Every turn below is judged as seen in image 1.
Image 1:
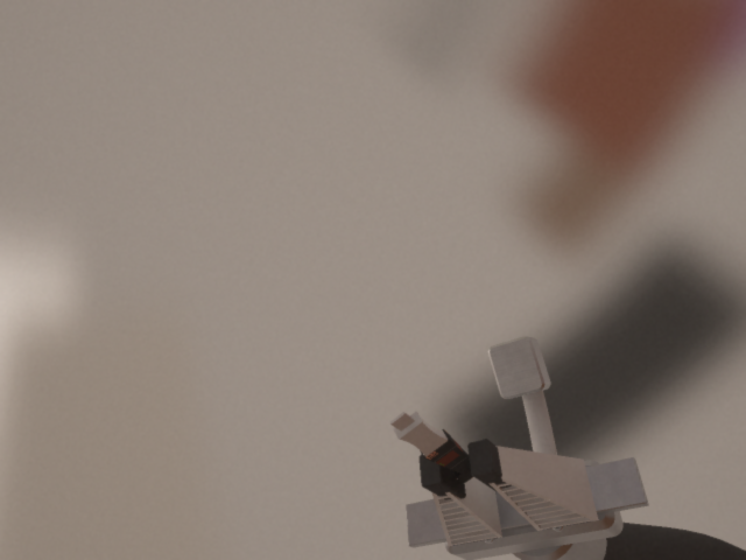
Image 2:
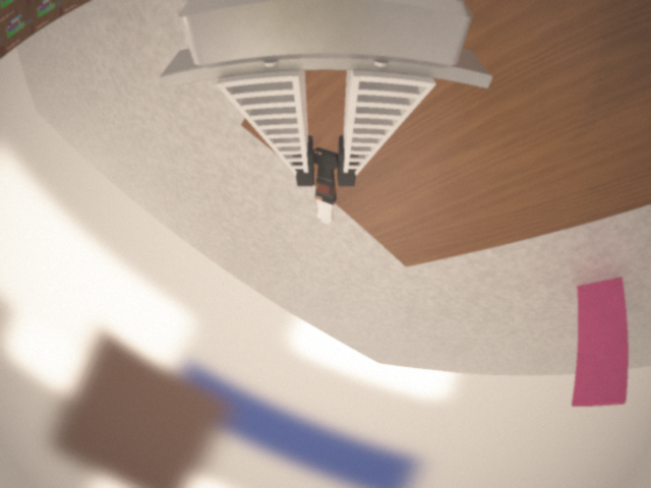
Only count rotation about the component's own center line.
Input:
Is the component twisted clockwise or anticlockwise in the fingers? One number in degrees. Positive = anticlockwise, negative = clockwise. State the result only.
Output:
23
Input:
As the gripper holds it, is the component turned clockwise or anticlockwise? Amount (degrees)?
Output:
Anticlockwise, 23°
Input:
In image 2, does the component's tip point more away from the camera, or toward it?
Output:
Away
